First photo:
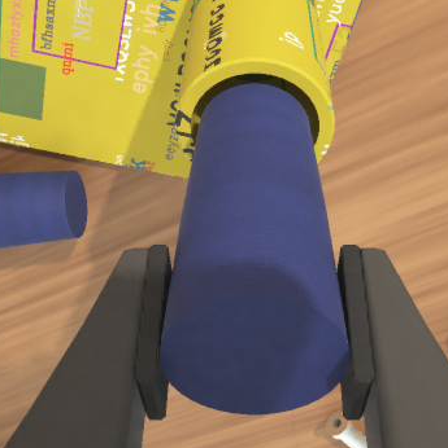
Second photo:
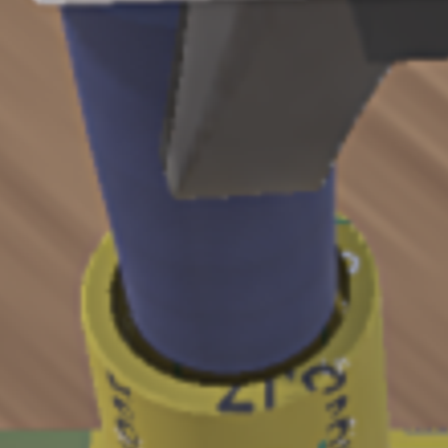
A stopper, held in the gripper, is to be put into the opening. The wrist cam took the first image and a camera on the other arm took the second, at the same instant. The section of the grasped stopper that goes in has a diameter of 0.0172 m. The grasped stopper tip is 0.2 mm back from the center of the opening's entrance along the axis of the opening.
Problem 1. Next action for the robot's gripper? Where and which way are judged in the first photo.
It's lined up and straight, so slide it straight in.
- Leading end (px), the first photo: (254, 130)
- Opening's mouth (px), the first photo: (254, 128)
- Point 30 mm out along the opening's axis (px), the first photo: (255, 293)
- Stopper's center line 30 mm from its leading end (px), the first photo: (254, 296)
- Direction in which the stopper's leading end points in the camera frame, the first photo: [0.00, -0.61, 0.79]
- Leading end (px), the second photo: (233, 289)
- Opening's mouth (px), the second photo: (230, 290)
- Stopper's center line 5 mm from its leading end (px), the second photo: (227, 246)
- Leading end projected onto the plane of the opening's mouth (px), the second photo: (233, 290)
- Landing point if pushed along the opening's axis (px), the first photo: (254, 130)
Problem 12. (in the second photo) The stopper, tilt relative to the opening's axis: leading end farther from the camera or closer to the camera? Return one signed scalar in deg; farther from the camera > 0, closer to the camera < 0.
0
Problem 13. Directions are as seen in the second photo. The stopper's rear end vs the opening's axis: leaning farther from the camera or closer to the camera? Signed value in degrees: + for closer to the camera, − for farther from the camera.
0
